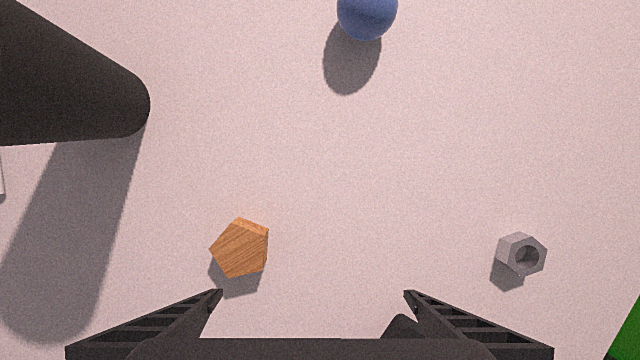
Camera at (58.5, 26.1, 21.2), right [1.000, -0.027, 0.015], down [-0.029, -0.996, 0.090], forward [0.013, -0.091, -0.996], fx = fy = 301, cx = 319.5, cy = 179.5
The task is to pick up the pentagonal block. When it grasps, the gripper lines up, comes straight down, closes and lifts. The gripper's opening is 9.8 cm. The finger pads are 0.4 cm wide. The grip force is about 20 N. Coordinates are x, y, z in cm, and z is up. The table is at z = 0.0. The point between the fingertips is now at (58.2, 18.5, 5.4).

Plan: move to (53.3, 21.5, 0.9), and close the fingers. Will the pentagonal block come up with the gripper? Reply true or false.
false

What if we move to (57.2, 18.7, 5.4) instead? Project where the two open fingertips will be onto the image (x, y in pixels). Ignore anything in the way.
(203, 290) and (384, 291)

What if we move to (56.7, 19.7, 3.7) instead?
(205, 260) and (370, 261)

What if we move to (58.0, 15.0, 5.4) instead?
(223, 353) and (399, 353)

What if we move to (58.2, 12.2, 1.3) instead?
(246, 351) and (386, 351)
